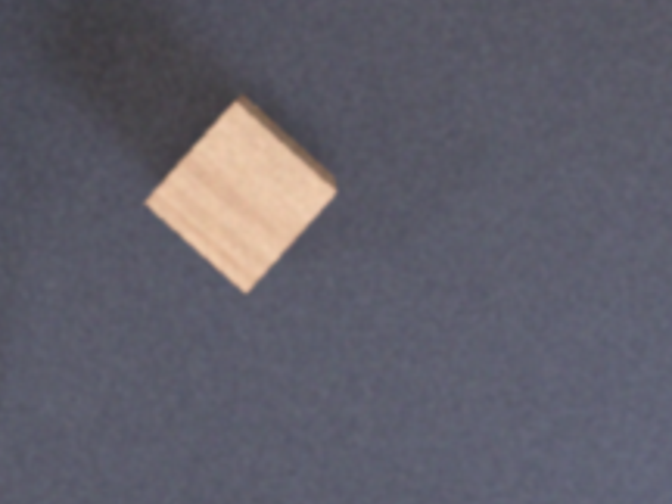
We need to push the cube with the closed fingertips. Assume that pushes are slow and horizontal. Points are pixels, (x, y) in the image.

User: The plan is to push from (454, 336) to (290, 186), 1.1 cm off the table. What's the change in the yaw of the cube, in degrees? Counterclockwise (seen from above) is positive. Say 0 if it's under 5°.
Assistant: 27
